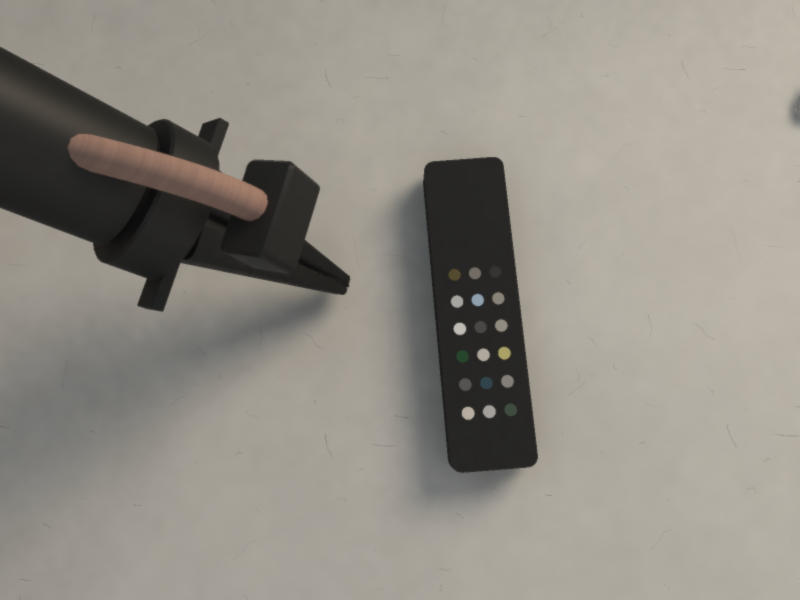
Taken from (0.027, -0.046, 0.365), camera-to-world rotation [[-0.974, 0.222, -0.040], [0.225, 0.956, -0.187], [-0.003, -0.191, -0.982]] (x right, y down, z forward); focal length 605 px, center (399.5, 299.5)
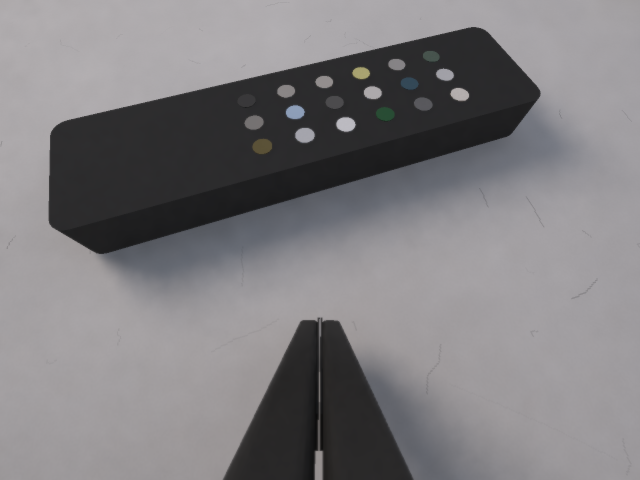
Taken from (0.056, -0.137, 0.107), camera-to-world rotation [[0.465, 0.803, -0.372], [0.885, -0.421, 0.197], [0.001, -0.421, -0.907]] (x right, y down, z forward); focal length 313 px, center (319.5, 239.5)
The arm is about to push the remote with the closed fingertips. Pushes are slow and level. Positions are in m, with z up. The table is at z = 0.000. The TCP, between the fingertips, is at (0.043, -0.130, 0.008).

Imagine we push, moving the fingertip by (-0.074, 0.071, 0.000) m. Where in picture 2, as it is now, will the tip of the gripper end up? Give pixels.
(383, 100)

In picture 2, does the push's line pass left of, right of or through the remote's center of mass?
Right of it

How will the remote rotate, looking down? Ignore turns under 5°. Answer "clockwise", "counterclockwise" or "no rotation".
counterclockwise

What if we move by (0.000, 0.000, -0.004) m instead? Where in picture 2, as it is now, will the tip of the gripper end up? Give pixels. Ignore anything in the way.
(319, 333)
